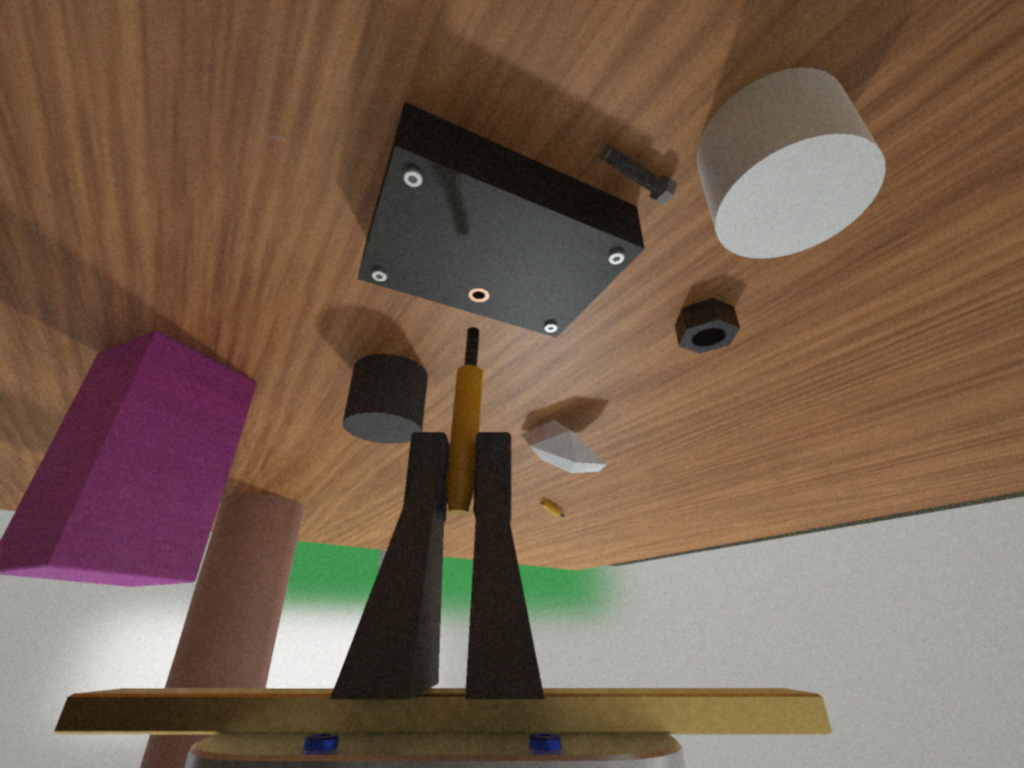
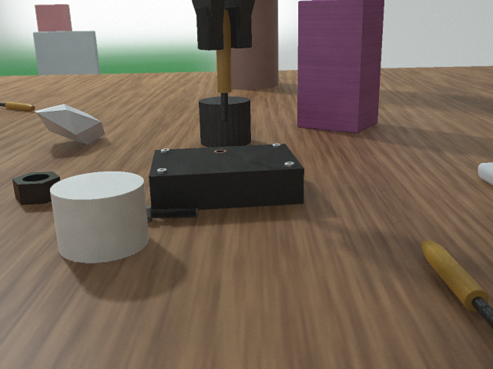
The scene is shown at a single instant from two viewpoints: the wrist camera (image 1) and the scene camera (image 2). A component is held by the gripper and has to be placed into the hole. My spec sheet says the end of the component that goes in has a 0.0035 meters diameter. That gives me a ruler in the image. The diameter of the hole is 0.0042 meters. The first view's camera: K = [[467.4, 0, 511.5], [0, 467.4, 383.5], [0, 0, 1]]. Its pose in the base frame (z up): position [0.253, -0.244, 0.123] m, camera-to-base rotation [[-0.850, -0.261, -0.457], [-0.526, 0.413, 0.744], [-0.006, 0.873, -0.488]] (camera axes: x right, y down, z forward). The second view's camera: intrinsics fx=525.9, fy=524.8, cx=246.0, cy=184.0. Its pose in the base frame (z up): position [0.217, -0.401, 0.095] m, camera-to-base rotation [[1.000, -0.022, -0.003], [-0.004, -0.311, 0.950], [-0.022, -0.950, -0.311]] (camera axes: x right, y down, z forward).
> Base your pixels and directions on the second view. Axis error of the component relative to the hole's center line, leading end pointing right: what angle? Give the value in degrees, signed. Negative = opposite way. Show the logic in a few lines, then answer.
Leading end at [224, 120]
30 mm back along its center line: [223, 57]
If it were straight, that would be at [222, 57]
The difference has a component of 1.3 px right
At about 2.12 px/mm, that's 1.3 / 2.12 = 0.6 mm
Its rear end leans asin(0.6 / 30) = 1° that way, so its leading end points left
Answer: -1
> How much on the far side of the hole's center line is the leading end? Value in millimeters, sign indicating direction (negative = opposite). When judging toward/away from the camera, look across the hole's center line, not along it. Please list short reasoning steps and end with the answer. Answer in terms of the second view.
The second view: leading end at [224, 120], hole at [220, 151]
The first view: leading end at [473, 329], hole at [478, 295]
Let g be the gap along the axis, d the offset away from the second view's camera, and s the offset to the right in the second view
s ≈ 2.8 mm
In the second view it looks 14.9 mm out along the axis: 0.97 g + 0.25 d = 14.9
In the first view it looks -1.0 mm across the axis (right is positive): -0.4 d - 0.92 s = -1.0
Solving: g = 16.4 mm, d = -3.9 mm
Answer: -3.9
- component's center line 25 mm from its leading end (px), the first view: [467, 408]
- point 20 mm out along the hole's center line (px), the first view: [476, 349]
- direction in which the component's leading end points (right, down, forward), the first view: [0.03, -0.87, 0.49]
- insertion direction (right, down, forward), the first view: [0.01, -0.87, 0.49]
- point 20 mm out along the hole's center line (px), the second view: [218, 112]
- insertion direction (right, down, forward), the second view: [0.02, 0.95, 0.31]
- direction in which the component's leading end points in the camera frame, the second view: [0.00, 0.95, 0.30]
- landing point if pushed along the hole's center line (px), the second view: [225, 153]
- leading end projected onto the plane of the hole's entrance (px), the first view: [476, 284]
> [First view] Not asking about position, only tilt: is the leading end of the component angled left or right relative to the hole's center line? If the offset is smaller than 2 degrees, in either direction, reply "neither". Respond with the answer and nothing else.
neither
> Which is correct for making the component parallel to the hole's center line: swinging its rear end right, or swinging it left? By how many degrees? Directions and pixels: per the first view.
right, 1 degree
